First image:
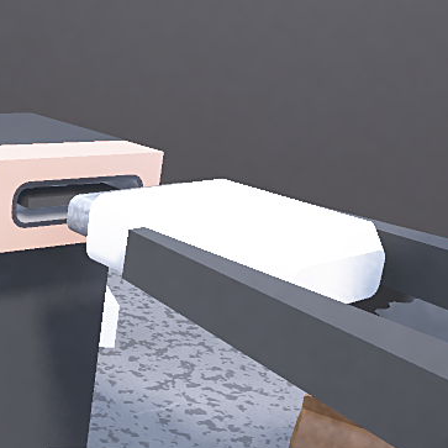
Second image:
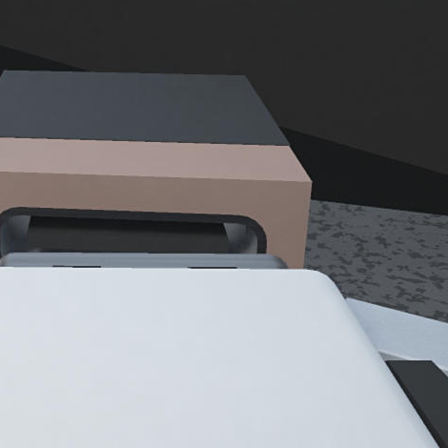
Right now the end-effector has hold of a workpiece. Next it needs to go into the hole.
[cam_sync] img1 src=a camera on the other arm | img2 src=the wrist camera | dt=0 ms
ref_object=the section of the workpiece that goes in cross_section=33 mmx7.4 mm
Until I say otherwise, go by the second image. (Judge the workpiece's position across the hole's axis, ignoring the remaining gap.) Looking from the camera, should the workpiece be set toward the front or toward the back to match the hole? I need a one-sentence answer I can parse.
It should be set toward the back.
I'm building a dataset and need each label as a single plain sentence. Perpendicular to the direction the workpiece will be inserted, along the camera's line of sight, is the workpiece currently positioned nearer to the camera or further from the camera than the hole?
It is positioned nearer to the camera.
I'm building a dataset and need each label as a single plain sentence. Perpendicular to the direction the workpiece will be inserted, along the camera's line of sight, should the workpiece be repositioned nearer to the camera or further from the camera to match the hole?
It should be repositioned further from the camera.
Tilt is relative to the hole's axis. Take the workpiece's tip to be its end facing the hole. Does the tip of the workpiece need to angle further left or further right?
Further right
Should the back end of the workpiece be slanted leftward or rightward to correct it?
It should be slanted leftward.
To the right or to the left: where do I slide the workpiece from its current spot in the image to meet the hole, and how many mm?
To the left, 1.4 mm
